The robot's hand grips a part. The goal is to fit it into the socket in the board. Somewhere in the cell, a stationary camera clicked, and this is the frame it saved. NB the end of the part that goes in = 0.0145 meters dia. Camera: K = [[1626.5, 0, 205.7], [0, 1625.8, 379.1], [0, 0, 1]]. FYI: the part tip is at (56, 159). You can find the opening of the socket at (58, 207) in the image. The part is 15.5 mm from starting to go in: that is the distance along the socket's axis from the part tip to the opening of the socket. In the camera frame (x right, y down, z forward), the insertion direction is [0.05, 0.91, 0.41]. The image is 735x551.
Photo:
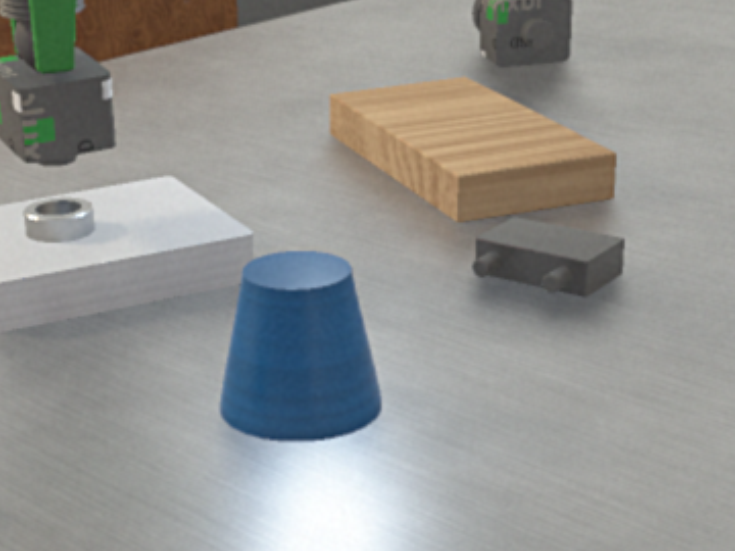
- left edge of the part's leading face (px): (36, 161)
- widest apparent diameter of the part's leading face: 40 px
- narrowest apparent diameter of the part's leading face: 13 px
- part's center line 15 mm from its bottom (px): (52, 118)
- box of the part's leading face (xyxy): [36, 152, 76, 166]
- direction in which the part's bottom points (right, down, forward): [0.05, 0.89, 0.46]
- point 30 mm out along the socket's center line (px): (50, 123)
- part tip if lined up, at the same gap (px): (54, 164)
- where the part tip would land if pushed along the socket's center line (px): (60, 202)
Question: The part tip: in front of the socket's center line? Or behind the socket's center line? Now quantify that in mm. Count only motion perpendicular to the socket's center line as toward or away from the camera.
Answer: Can't tell exactly from this view: somewhere between 3.0 mm behind and 13.0 mm behind. A closer look or another angle would help.
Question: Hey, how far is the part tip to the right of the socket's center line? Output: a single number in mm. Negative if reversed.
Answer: +0.9
